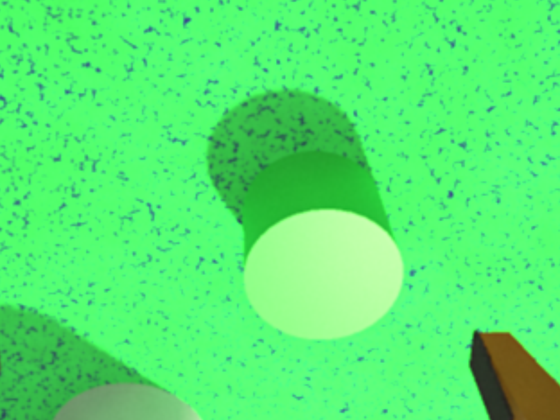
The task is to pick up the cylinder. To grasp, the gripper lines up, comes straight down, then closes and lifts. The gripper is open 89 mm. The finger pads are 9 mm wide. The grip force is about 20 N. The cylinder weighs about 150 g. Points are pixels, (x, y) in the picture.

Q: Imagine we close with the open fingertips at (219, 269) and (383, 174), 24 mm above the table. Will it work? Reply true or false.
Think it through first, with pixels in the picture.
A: Way in: clear.
The fingers overlap it by 22 mm from their tips.
Width at the pads: 64 mm
Once gripped, the pads press on it about 10° from head-on.
Weight: about 150 g
Center of mass: (317, 242), 14 mm horizontally from the middle of where it's gripped
The pads can hold that.
Answer: true
